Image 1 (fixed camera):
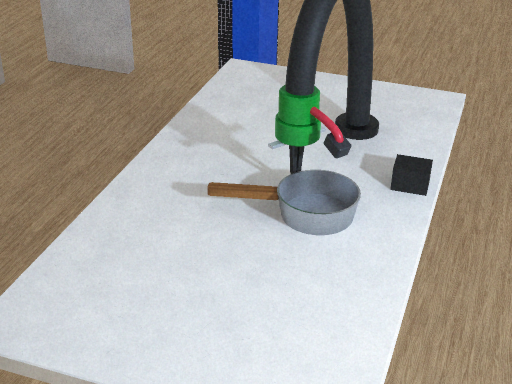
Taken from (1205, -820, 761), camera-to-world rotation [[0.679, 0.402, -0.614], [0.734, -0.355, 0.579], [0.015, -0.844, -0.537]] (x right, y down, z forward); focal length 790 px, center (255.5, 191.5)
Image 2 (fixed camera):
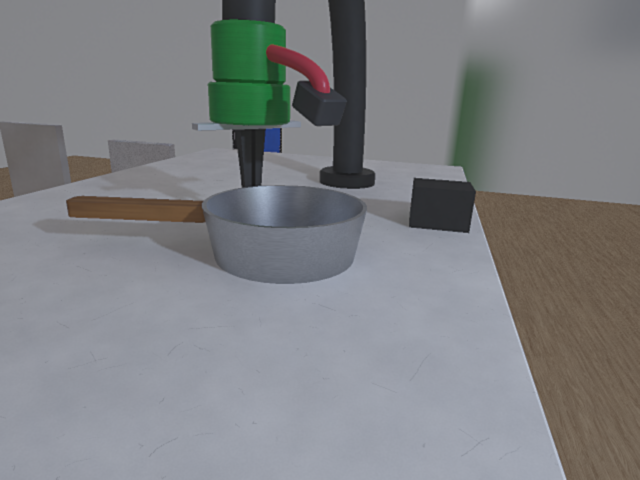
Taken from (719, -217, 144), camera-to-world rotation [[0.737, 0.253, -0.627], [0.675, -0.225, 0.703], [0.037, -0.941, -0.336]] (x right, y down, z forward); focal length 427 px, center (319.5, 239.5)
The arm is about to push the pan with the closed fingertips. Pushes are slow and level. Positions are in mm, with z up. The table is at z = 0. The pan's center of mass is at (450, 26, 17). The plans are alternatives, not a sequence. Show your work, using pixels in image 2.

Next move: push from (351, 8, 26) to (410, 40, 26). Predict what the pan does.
Center of mass: (275, 235)
Path: (196, 207) to (259, 213)
Looking along the push, its line passes 31 mm left of the center of mass.
Pushing on the left turns it clockwise.
Answer: It slides, and turns clockwise by about 15° (seen from above).

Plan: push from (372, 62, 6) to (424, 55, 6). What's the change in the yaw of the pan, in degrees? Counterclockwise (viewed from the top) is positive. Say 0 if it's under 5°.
Center of mass: (275, 235)
Path: (252, 220) to (280, 233)
Looking along the push, its line passes 26 mm left of the center of mass.
Pushing on the left turns it clockwise.
Answer: -8
